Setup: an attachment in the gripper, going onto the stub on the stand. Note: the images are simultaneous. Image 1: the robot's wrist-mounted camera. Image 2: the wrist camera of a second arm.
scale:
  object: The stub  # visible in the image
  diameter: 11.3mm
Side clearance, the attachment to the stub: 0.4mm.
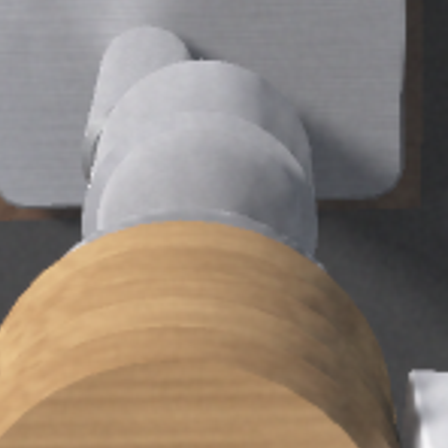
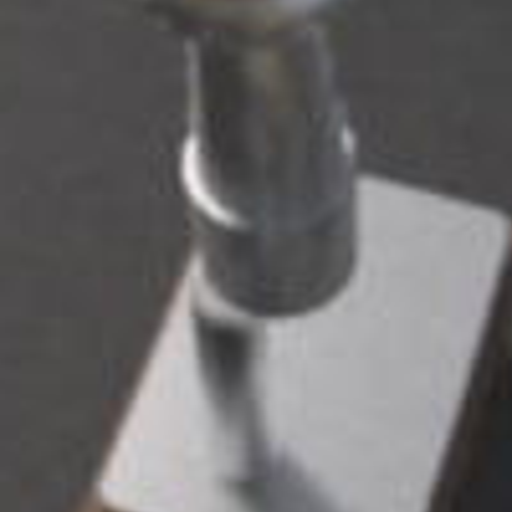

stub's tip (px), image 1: (137, 160)
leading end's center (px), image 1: (204, 167)
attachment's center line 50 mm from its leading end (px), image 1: (191, 349)
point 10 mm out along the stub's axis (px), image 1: (134, 184)
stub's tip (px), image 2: (229, 291)
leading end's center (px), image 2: (279, 251)
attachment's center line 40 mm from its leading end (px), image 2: (257, 49)
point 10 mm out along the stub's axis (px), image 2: (226, 248)
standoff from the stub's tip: 10.2 mm
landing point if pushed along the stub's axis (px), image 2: (280, 295)
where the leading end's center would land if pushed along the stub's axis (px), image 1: (203, 143)
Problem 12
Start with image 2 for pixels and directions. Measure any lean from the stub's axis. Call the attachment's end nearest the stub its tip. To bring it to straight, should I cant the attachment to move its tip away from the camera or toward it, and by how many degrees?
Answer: Tip toward the camera, 2°
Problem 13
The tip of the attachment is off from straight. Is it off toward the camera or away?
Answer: away
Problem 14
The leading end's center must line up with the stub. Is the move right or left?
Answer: left
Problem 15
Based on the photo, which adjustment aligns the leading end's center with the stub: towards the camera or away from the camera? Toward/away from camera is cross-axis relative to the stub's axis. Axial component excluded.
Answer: away
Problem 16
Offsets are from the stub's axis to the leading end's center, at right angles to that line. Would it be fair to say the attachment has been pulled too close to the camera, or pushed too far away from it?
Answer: pulled
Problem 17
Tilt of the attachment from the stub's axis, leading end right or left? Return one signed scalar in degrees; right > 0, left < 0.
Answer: 2
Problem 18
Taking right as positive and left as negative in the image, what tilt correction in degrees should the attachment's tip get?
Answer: -2°
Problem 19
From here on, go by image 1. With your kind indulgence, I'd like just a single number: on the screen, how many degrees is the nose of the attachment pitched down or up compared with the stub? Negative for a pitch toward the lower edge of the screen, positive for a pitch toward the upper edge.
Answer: +2°
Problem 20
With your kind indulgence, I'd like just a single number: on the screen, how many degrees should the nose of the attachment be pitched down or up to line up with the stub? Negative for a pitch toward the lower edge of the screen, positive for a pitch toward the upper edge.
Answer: -2°
